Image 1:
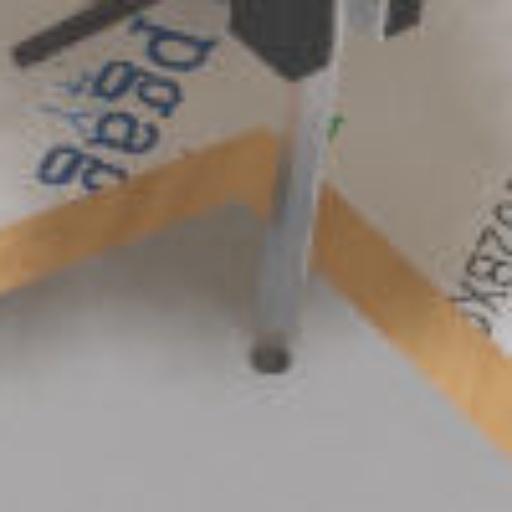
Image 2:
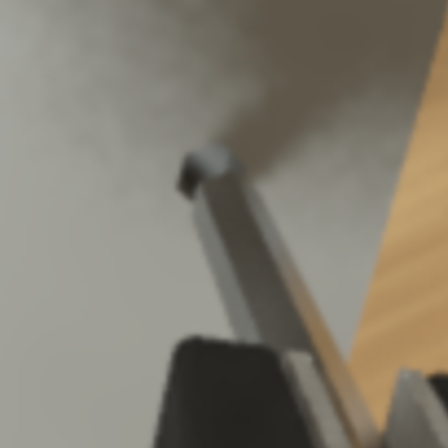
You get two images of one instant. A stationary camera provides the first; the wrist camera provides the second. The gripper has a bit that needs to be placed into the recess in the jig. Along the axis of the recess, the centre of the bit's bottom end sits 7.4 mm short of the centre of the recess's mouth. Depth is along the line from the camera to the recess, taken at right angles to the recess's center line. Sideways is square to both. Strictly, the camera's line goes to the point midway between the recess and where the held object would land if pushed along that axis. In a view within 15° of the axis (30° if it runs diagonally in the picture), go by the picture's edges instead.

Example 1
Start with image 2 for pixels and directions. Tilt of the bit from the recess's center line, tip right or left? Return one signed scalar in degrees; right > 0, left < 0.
2
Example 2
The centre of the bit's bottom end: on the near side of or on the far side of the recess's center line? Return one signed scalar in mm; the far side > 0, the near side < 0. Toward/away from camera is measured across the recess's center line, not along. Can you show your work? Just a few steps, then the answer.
Image 2: tip at x=224, y=203, recess at x=211, y=177
Image 1: tip at x=277, y=319, recess at x=269, y=359
Let g be the gap along the axis, d the offset away from image 2's camera, and s the offset to the right in image 2
s ≈ -0.1 mm
In image 2 it looks 2.4 mm out along the axis: 0.34 g + 0.94 d = 2.4
In image 1 it looks 5.4 mm out along the axis: 0.73 g - 0.05 d + 0.68 s = 5.4
Solving: g = 7.5 mm, d = -0.2 mm
So: -0.2
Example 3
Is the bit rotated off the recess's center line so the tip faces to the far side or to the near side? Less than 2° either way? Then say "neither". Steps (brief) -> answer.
If it were straight, the bit would be seen about 21° from end-on
It's seen about 18° from end-on
Its tail end leans 21 - 18 = 3° to the near side, so its tip points to the far side
So: far side
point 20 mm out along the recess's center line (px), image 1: x=293, y=248
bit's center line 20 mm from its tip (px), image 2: x=258, y=281
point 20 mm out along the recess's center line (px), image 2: x=254, y=254
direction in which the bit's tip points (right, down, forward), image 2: [-0.01, -0.32, 0.95]
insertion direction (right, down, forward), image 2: [-0.07, -0.34, 0.94]
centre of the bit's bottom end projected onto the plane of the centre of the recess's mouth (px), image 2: x=209, y=176
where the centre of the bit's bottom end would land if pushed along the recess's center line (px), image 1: x=268, y=359
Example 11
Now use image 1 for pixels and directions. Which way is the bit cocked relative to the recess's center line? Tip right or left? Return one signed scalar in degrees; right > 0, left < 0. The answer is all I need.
3
